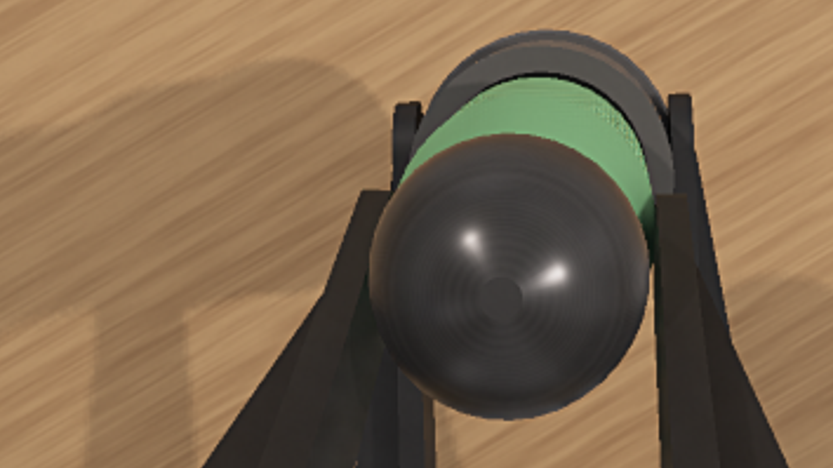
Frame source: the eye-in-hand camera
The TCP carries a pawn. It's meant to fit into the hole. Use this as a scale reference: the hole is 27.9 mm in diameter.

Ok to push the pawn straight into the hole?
Yes. It's lined up and straight, so guide it straight in.

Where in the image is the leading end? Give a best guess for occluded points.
[538, 187]

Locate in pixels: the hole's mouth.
[540, 179]

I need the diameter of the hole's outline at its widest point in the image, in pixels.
216 px

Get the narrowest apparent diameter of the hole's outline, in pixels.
212 px

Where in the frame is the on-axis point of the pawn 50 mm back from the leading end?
[518, 247]

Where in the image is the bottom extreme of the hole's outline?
[540, 287]

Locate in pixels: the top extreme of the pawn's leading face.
[538, 81]

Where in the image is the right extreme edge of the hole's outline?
[648, 179]

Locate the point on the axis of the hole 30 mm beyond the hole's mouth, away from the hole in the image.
[531, 208]

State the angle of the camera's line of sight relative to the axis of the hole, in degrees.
7°

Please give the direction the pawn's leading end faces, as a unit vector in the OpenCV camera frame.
[0.00, 0.06, 1.00]

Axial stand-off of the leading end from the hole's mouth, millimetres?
Unclear from nearly end-on: about 3 to 28 mm. A side view would settle it.

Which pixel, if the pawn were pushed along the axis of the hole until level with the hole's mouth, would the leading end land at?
[540, 179]
